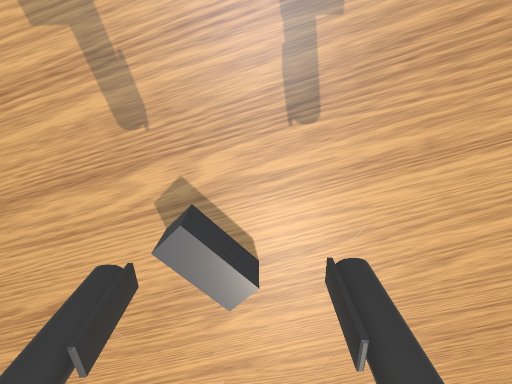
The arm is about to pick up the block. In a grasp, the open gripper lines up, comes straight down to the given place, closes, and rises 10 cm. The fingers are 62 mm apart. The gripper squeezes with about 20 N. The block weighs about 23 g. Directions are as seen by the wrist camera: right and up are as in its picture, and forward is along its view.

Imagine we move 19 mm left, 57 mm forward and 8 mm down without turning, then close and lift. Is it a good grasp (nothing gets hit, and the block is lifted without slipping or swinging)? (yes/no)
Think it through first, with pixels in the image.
Open fingertips: [148, 255] and [262, 252]
Their height above the table: 8 mm
Way in: clear.
The fingers overlap it by 15 mm from their tips.
Width at the pads: 36 mm
Once gripped, the pads press on it about 5° from head-on.
Weight: about 23 g
Center of mass: [210, 257], 1 mm horizontally from the middle of where it's gripped
The pads can hold that.
Answer: yes
